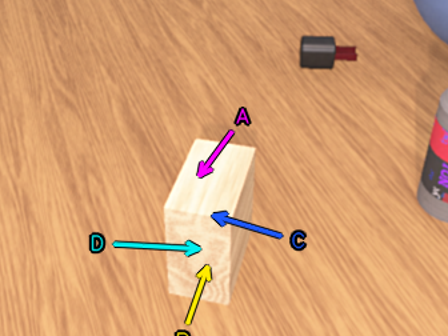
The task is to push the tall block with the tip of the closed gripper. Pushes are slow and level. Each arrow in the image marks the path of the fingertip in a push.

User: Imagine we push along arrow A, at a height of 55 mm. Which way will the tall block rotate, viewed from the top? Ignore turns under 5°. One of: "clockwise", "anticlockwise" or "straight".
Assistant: anticlockwise
